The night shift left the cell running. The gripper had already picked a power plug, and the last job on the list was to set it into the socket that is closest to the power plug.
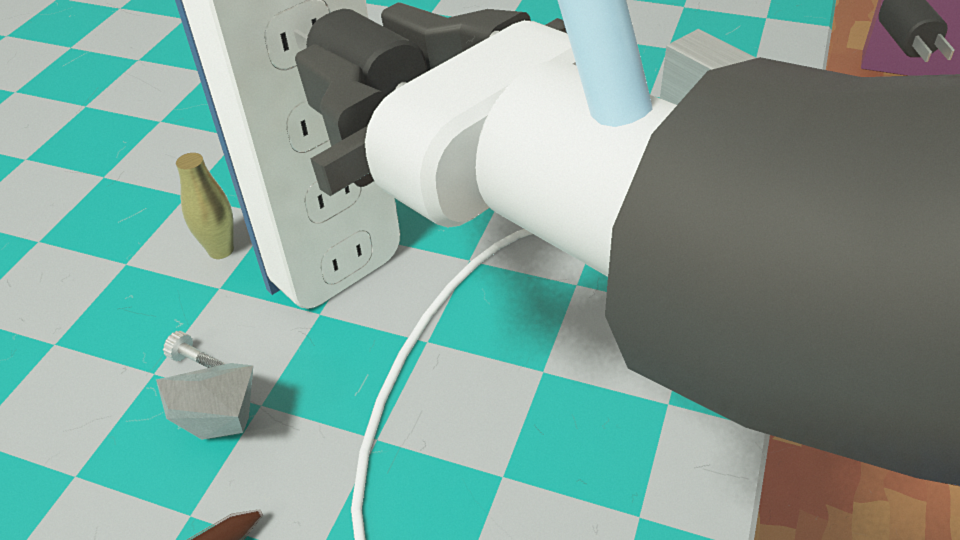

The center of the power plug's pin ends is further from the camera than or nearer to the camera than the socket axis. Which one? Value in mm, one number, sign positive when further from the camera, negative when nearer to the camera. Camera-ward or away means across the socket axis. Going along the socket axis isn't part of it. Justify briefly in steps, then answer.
Tip at [313, 31], socket at [300, 34]
Gap along the axis ≈ 2.4 mm
Pushed straight in, it lands at [309, 28]
Its miss has a component of 4.9 px further from the camera
Scale that way ≈ 2.34 px/mm
Offset = 4.9 / 2.34 = 2.1 mm
Answer: 2.1

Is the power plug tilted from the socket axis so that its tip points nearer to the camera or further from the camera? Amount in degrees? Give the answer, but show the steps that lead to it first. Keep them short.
If it were straight, the power plug would be seen about 40° from end-on
It's seen about 31° from end-on
Its back end leans 40 - 31 = 9° nearer to the camera, so its tip points further from the camera
Answer: 9 deg further

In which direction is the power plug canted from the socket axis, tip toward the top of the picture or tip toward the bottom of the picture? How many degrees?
0 deg

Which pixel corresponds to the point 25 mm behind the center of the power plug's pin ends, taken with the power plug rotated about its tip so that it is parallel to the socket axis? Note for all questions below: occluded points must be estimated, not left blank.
[357, 58]

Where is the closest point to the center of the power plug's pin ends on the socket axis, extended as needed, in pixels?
[304, 37]
